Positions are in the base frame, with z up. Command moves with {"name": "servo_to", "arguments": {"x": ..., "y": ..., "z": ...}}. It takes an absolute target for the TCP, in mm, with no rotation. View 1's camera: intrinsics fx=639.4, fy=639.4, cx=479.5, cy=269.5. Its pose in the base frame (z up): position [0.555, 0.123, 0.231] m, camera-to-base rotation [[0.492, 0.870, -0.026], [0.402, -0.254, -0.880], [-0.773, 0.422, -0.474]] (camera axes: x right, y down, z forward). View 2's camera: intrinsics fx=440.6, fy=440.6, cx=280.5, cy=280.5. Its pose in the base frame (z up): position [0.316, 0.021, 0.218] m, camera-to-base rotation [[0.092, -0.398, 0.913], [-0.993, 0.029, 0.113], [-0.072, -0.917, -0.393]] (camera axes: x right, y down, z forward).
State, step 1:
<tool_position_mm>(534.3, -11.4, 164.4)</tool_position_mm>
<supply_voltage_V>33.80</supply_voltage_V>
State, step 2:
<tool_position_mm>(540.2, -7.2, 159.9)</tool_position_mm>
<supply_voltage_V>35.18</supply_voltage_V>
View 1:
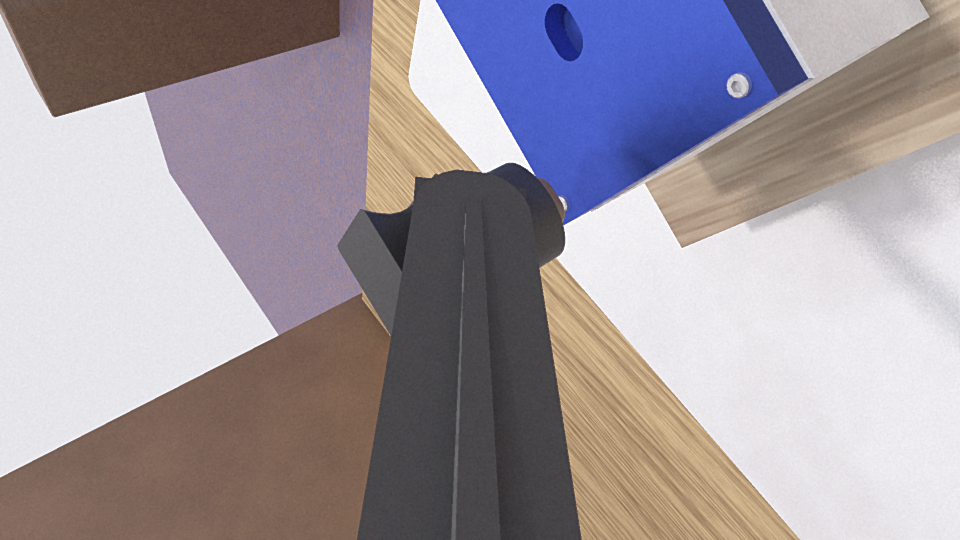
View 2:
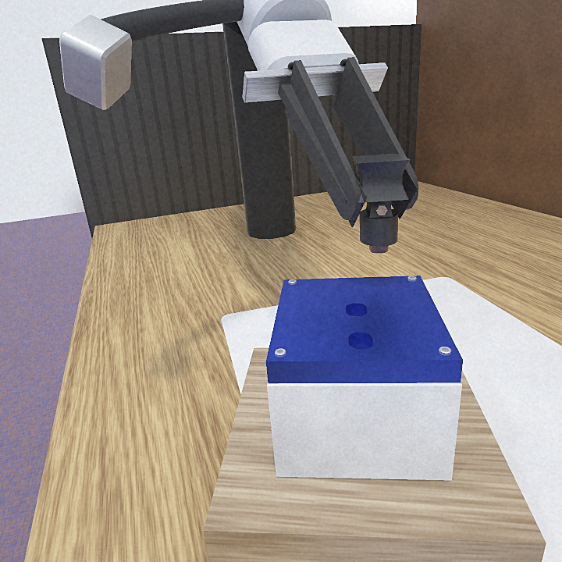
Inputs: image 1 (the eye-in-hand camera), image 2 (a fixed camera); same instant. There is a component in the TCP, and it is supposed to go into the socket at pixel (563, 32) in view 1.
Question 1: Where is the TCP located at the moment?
(540.2, -7.2, 159.9)

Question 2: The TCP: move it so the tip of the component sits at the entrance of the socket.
{"name": "servo_to", "arguments": {"x": 506.8, "y": 6.8, "z": 141.2}}
